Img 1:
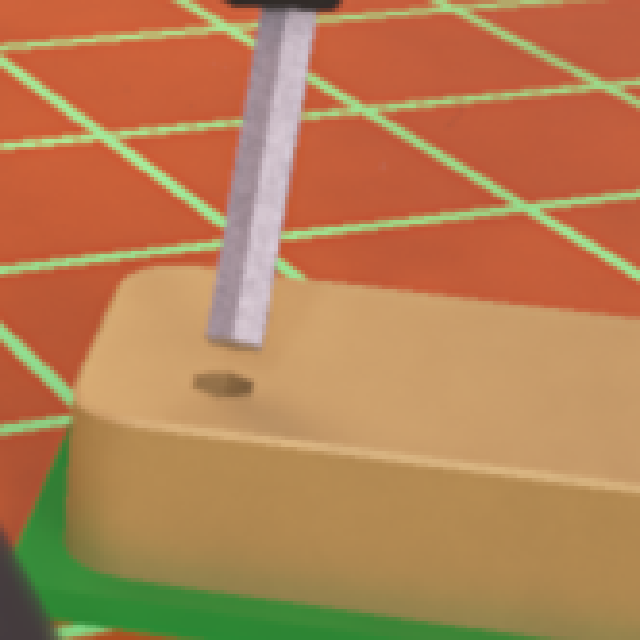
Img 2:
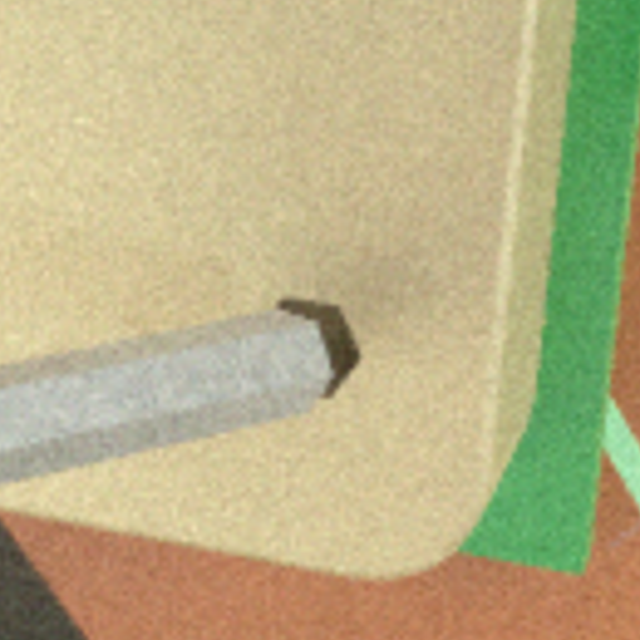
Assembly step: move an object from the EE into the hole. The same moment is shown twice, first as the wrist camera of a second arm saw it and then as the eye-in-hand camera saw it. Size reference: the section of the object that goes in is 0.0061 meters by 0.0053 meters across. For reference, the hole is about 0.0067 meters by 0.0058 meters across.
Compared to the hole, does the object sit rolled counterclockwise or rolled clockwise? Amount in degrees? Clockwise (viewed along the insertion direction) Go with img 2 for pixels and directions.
1.2° counterclockwise
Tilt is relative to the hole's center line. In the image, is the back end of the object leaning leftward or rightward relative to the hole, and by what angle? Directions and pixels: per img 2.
Leftward, 30.0°
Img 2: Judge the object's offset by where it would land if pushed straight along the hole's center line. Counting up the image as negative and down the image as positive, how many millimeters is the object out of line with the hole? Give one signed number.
-0.8 mm
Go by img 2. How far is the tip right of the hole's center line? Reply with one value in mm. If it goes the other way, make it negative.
0.5
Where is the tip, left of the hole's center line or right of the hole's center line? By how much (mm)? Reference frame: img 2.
0.5 mm right
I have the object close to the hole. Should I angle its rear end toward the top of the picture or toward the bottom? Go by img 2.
Bottom
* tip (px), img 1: (233, 346)
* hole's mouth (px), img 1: (223, 384)
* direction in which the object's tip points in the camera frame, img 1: [-0.18, 0.96, -0.19]
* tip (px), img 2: (297, 359)
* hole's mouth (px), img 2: (306, 347)
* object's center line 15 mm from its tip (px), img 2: (101, 402)
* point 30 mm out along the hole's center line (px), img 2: (159, 538)
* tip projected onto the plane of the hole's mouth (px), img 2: (315, 336)
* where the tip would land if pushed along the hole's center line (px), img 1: (230, 387)
